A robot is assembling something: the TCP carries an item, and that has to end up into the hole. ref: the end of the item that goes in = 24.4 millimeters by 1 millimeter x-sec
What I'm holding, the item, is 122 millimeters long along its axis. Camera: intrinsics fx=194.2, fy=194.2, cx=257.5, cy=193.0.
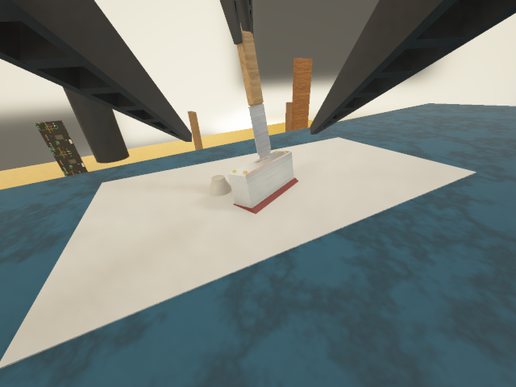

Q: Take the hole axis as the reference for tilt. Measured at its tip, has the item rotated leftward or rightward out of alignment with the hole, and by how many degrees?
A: Rightward, 2°
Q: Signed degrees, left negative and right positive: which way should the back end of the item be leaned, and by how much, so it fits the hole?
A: +2°
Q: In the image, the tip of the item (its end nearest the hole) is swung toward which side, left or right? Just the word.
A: right
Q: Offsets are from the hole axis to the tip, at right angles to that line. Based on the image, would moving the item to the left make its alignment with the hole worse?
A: No
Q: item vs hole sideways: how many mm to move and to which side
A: 4 mm, left
